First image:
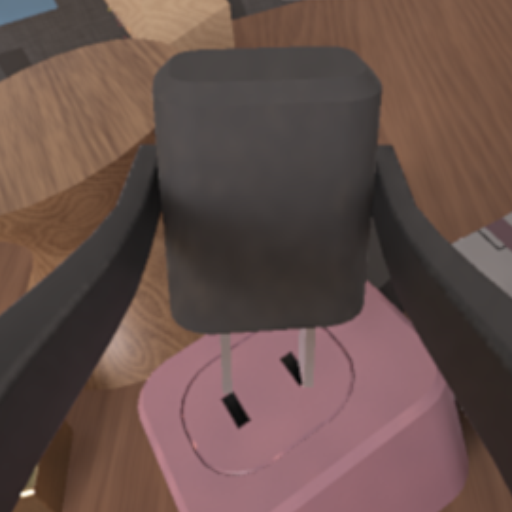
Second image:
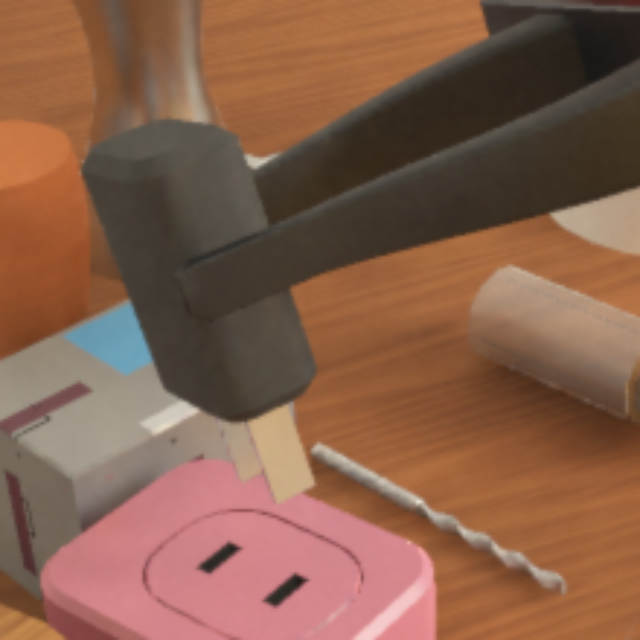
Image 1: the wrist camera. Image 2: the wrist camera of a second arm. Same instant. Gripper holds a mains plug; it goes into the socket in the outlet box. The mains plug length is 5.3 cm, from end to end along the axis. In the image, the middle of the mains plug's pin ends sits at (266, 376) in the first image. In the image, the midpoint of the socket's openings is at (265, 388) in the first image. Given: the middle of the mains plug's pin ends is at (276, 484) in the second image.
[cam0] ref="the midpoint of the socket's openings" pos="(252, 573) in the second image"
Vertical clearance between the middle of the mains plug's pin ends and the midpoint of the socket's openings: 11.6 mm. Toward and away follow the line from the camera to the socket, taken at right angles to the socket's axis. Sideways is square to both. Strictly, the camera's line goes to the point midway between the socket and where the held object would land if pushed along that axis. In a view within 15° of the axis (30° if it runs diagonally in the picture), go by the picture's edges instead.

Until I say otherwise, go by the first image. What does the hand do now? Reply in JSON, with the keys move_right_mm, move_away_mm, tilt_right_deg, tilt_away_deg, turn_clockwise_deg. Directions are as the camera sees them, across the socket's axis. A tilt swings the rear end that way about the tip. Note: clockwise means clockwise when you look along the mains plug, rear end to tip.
{"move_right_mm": -1.0, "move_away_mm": 7.1, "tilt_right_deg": -19, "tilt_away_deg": -2, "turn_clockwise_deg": -22}
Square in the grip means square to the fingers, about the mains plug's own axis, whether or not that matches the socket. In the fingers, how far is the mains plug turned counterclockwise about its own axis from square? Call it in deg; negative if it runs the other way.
5
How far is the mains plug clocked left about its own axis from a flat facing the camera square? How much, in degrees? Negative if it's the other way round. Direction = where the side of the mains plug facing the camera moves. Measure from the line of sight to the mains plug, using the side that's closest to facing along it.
-5
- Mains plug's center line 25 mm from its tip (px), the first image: (266, 248)
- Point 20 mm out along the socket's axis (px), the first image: (229, 317)
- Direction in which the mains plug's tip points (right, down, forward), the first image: [0.00, 0.90, 0.44]
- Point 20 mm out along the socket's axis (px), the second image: (240, 462)
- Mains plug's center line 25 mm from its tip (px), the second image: (220, 327)
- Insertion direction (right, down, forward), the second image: [0.06, 0.83, 0.56]
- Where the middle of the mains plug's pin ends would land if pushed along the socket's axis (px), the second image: (282, 547)
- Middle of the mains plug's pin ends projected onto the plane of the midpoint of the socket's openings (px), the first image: (286, 416)
